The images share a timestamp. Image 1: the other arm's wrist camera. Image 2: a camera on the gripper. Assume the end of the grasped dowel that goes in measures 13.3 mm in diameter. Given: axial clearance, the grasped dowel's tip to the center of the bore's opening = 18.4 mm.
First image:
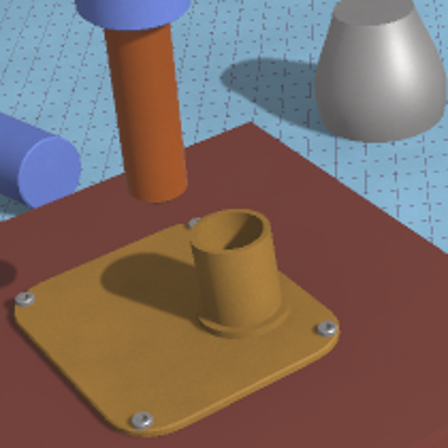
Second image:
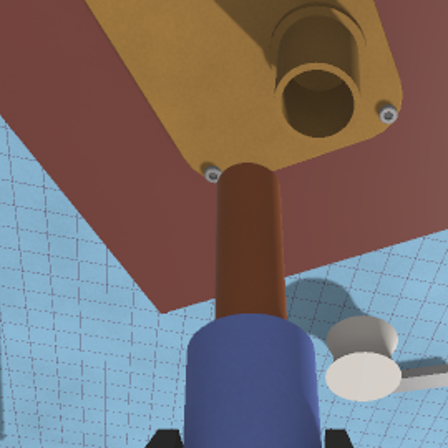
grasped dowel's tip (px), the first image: (157, 191)
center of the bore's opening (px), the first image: (229, 230)
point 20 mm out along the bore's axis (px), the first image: (216, 156)
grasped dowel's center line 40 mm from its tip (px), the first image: (137, 28)
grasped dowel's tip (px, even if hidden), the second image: (248, 182)
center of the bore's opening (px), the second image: (317, 105)
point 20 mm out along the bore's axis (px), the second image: (316, 157)
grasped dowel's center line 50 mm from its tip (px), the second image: (251, 373)
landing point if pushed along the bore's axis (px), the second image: (254, 133)
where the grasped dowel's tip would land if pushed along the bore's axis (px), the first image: (172, 259)
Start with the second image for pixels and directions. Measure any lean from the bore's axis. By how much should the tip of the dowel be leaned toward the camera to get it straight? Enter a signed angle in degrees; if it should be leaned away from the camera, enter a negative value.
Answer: -5°
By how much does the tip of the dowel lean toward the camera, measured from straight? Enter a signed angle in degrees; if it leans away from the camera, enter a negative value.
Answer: 5°
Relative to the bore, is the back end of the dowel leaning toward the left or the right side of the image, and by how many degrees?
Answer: Toward the right side, 5 degrees
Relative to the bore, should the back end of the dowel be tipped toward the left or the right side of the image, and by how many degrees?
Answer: Toward the left side, 5 degrees
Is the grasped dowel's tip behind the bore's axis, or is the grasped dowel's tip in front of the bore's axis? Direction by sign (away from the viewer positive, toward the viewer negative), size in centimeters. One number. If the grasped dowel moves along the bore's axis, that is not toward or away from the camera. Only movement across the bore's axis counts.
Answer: 0.88
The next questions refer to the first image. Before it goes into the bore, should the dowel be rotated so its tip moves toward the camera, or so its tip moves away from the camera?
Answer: It should be rotated so its tip moves toward the camera.
